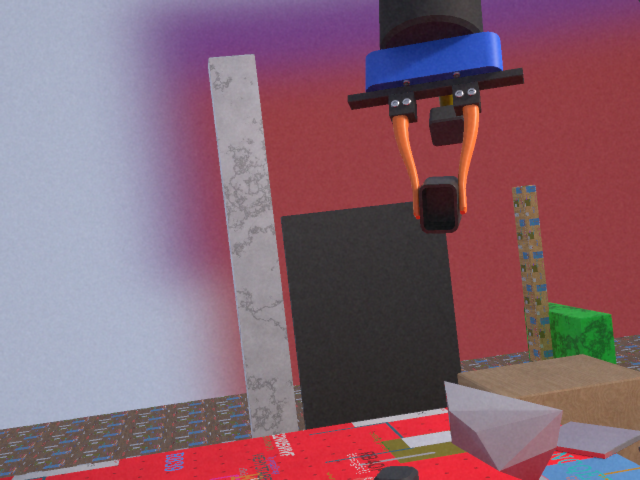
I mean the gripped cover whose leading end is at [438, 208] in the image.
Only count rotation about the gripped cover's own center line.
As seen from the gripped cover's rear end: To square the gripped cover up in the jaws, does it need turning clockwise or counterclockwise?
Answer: Clockwise
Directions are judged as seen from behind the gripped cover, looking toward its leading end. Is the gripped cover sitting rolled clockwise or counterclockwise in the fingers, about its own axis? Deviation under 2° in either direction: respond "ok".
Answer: Counterclockwise
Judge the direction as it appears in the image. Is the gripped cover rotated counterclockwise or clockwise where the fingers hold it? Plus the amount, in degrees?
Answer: Clockwise, 5°
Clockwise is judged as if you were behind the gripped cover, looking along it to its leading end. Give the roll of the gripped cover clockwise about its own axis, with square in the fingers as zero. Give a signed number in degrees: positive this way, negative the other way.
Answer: -5
